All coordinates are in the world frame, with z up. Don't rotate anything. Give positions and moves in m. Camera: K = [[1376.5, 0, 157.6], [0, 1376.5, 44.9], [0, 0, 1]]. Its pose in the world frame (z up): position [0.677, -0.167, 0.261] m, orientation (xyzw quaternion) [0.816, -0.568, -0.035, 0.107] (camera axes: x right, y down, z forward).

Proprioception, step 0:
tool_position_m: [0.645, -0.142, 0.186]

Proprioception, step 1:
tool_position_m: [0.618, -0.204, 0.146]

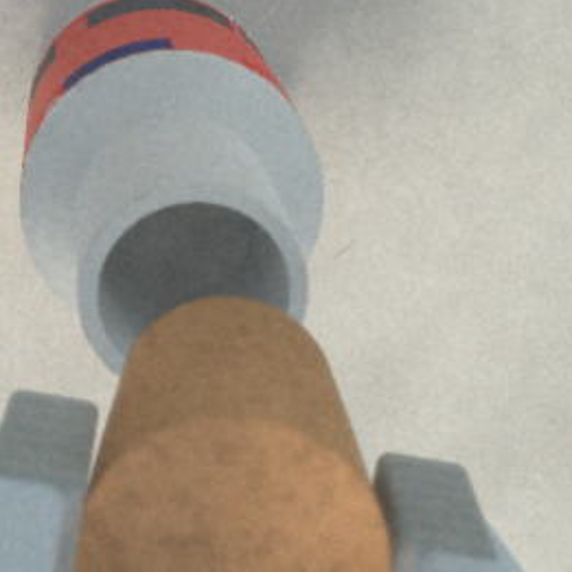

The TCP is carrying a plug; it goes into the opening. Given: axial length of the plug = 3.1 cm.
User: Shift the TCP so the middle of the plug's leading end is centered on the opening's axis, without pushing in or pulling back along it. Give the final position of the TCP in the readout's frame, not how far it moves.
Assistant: [0.616, -0.205, 0.146]

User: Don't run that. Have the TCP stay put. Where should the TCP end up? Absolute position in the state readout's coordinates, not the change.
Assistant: [0.618, -0.204, 0.146]
